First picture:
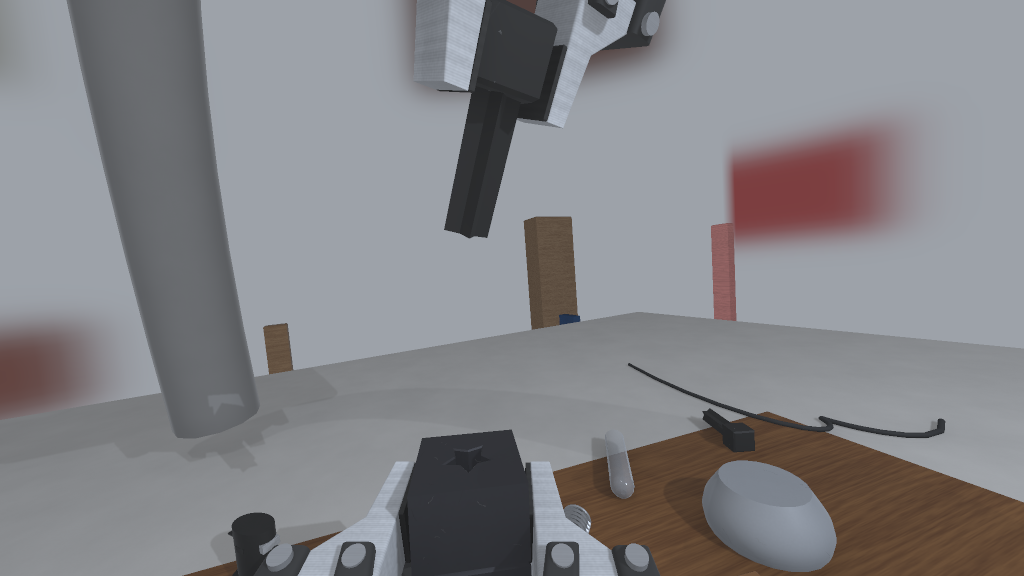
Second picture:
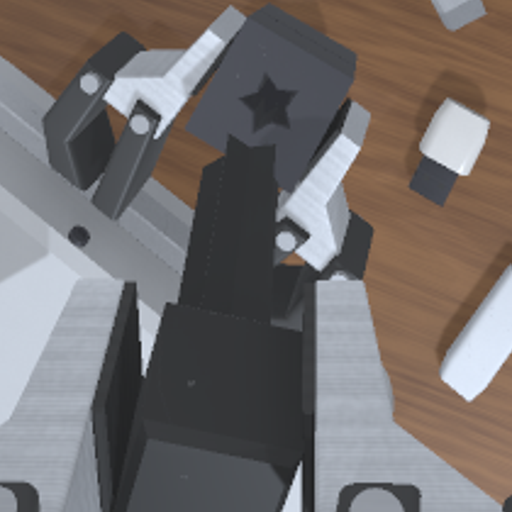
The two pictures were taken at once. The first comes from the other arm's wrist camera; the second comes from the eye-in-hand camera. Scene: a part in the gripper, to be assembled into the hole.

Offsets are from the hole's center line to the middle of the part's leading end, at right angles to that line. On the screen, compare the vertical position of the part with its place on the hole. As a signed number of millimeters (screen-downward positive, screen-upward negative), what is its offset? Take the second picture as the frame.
-2 mm
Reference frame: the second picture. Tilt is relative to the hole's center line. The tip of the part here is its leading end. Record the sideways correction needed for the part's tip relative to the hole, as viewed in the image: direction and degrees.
Right, 3°
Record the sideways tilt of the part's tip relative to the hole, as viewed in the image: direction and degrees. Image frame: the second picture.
Left, 3°
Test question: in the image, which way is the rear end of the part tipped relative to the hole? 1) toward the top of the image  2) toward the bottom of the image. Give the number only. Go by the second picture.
2
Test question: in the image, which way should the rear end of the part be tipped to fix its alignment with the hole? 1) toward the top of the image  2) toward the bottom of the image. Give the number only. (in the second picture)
1
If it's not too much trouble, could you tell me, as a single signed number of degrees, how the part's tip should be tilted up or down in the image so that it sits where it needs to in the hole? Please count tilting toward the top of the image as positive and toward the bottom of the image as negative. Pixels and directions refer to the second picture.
-24°
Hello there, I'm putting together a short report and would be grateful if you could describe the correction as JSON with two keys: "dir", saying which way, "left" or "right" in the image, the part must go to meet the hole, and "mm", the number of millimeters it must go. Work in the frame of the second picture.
{"dir": "left", "mm": 3}
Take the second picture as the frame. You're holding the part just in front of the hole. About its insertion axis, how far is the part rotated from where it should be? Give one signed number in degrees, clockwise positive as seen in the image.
-13°
